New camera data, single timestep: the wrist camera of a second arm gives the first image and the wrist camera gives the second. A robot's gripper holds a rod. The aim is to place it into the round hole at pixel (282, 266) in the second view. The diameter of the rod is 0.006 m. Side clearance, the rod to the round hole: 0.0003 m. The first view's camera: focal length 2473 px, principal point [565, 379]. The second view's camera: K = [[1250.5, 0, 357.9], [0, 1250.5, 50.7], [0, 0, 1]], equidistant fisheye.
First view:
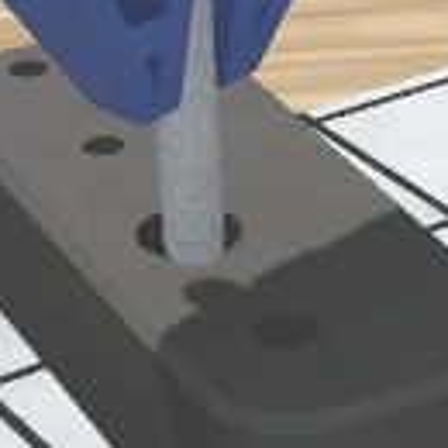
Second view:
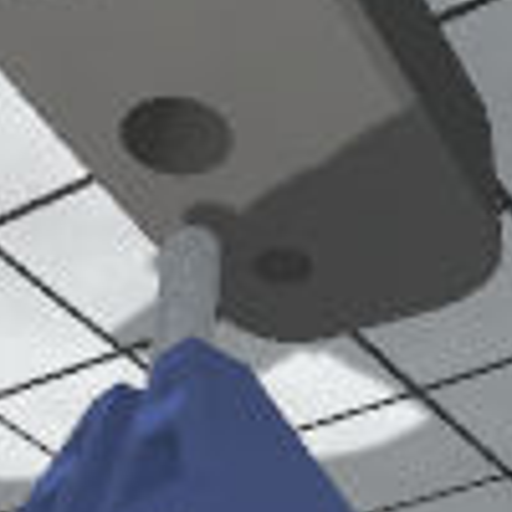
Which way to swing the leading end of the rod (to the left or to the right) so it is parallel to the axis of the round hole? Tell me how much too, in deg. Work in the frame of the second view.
0°

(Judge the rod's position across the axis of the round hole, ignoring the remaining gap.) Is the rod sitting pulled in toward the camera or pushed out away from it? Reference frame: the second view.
Pulled in toward the camera, 8 mm.

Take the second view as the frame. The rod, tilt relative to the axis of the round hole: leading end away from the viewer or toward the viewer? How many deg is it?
0°
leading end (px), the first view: [196, 264]
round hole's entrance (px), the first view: [286, 330]
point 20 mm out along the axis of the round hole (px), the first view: [278, 148]
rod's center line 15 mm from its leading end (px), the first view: [187, 130]
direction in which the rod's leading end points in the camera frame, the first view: [-0.02, 0.84, 0.54]
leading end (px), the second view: [194, 232]
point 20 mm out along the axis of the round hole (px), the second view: [275, 421]
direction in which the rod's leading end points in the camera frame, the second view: [0.00, -0.67, 0.74]
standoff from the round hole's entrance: 3 mm
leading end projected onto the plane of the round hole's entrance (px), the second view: [196, 213]
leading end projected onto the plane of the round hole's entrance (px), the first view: [197, 287]

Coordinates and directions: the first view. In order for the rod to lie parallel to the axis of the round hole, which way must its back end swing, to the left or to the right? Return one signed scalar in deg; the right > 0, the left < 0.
0
